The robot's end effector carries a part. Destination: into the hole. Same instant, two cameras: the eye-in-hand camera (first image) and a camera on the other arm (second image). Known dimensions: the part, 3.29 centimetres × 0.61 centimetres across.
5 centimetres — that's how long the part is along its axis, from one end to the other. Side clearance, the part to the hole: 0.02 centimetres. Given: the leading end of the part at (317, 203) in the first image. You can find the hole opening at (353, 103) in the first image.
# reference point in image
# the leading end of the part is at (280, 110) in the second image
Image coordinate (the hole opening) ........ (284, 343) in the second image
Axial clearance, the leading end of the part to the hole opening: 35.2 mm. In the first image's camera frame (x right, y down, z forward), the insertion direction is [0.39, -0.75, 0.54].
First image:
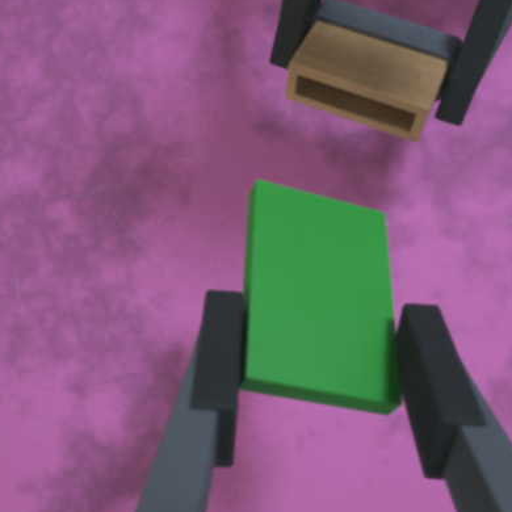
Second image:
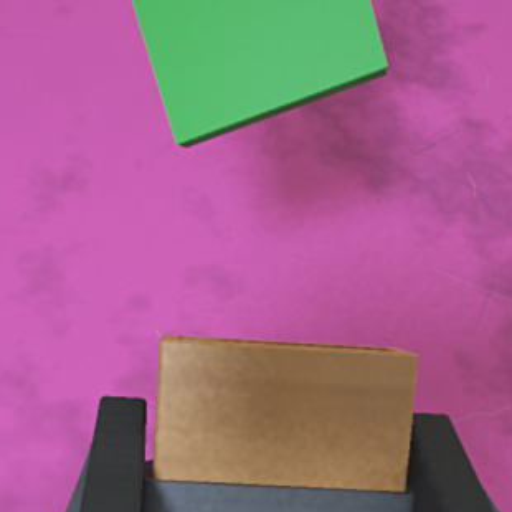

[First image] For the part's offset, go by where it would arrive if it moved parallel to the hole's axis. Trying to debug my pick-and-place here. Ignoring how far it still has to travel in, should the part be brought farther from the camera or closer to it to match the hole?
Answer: Closer
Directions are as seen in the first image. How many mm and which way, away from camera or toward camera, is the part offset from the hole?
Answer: 2 mm away from the camera.
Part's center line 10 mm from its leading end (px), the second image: (261, 44)
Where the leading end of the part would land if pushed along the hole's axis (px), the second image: (264, 341)
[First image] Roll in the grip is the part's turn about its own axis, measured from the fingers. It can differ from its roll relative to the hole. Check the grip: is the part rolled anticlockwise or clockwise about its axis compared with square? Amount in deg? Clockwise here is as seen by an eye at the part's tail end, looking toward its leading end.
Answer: 15° clockwise
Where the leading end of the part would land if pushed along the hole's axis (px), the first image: (362, 114)
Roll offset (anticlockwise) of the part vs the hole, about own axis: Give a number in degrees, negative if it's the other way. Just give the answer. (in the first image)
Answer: -15
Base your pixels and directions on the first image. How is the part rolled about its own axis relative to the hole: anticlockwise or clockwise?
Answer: Clockwise
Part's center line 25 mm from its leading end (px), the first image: (318, 291)
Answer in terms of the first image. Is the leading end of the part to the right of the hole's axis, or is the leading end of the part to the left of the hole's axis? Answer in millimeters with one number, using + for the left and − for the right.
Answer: -3
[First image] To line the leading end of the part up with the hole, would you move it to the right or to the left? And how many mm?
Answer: 3 mm left
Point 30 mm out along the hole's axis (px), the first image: (315, 177)
